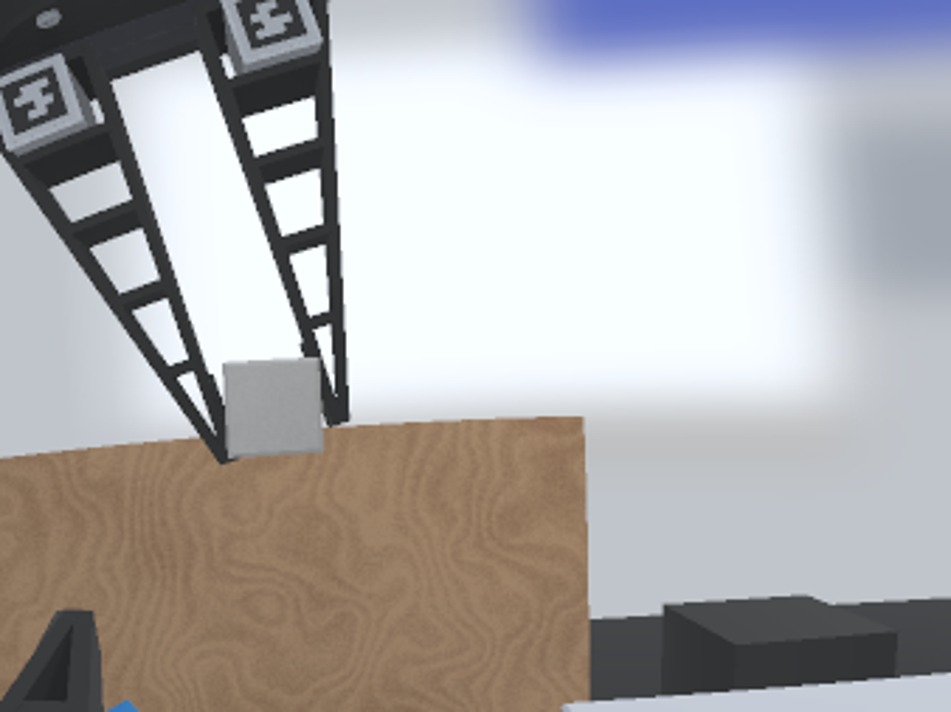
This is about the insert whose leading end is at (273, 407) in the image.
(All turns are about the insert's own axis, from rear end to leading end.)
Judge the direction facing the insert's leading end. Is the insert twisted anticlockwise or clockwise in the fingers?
Clockwise
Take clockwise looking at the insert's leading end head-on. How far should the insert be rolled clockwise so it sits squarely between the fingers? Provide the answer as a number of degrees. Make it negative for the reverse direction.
-16
